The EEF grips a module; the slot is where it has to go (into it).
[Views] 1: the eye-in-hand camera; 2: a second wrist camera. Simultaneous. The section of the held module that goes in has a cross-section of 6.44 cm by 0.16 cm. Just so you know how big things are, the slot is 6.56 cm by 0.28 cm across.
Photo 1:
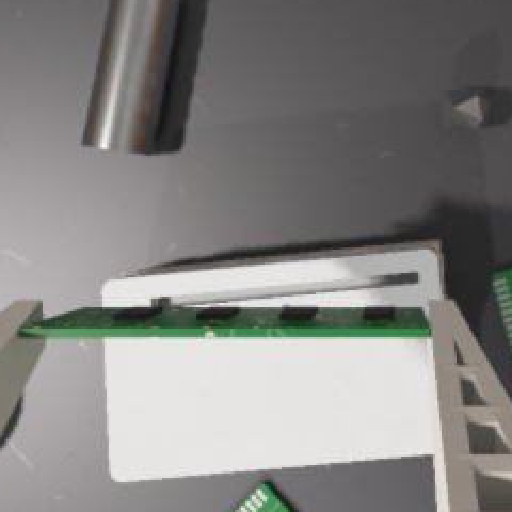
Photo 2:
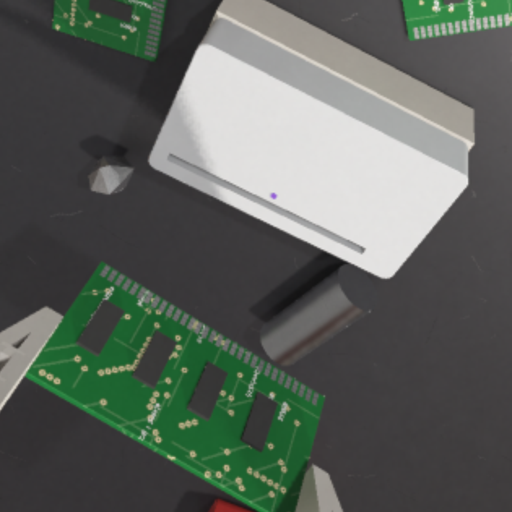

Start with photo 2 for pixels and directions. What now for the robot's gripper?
Tilt the module's tail end 4 degrees right, pivoting on its leading end. Twist it 6 degrees counterclockwise, as seen from its tail end. Shift the module 2.7 mm right. Then push it straight in.
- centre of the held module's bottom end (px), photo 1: [252, 311]
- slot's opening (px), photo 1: [284, 290]
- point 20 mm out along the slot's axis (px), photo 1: [269, 298]
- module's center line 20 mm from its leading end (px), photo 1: [237, 322]
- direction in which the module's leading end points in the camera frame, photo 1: [0.00, 0.19, 0.98]
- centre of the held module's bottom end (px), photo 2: [214, 331]
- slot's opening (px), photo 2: [268, 204]
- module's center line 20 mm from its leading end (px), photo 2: [186, 395]
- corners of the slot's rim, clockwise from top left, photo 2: [169, 153], [366, 248], [362, 254], [166, 159]
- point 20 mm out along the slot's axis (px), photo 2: [253, 248]
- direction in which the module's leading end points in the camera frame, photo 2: [0.23, -0.56, 0.80]
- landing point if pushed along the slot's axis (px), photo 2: [259, 201]
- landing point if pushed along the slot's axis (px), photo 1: [295, 288]
